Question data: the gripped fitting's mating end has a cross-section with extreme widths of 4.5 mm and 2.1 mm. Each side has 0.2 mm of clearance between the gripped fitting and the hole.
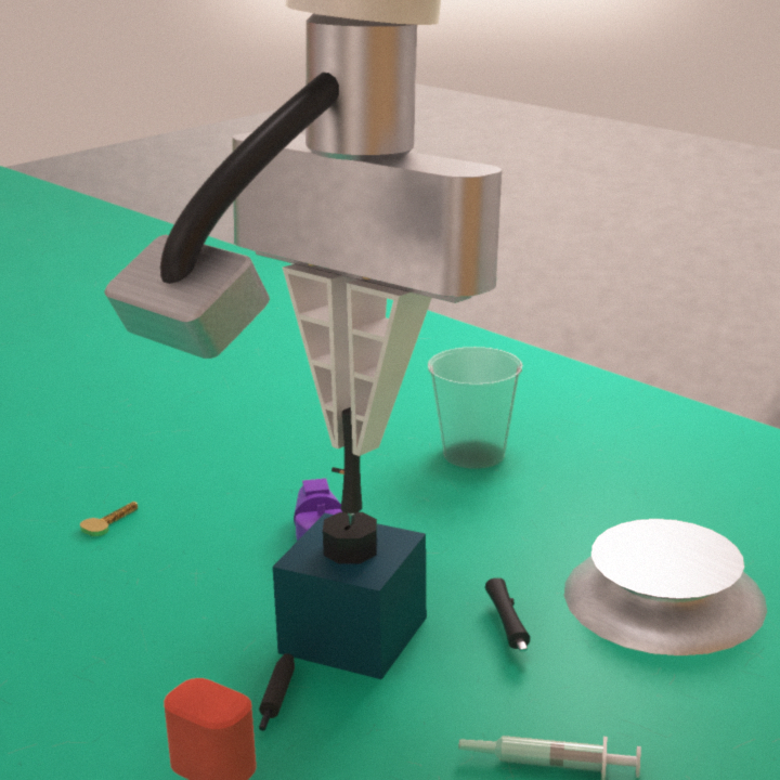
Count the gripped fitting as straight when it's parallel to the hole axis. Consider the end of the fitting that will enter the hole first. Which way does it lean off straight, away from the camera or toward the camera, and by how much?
Toward the camera, 4°
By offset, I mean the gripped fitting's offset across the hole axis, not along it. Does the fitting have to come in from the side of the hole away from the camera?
No
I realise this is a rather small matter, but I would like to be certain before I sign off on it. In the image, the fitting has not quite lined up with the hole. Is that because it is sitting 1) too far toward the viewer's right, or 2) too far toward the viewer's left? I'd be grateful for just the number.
1
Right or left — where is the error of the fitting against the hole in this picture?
Right
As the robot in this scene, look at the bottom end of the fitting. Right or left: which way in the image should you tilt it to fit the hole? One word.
right
